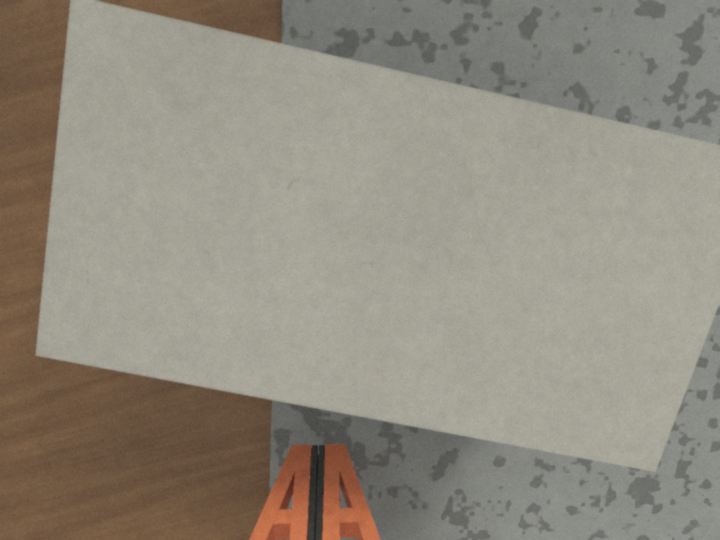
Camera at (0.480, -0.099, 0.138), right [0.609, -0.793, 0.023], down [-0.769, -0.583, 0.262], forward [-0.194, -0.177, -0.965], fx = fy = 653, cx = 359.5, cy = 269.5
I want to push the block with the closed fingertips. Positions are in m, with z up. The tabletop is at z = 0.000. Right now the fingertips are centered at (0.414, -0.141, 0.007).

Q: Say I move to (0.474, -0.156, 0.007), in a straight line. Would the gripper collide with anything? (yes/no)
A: yes
